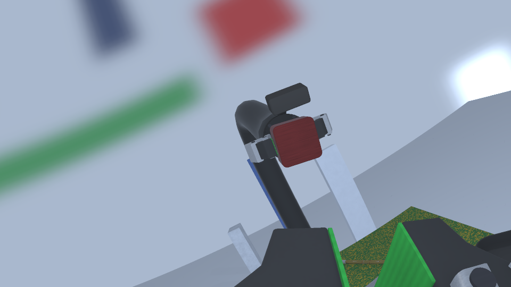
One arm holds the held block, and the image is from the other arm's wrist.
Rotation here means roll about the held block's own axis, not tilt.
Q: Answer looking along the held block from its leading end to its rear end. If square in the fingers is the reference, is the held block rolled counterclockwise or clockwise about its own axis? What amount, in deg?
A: clockwise, 4°

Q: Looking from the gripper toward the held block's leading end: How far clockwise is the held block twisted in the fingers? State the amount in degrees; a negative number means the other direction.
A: -4

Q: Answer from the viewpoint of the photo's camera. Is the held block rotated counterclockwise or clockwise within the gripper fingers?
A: clockwise
